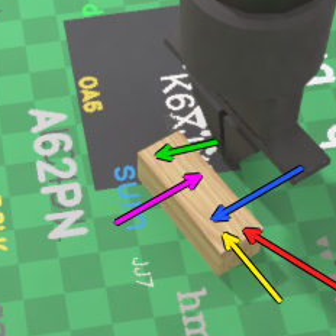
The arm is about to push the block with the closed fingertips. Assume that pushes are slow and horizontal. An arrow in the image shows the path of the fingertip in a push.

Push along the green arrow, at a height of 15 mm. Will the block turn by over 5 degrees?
Yes.
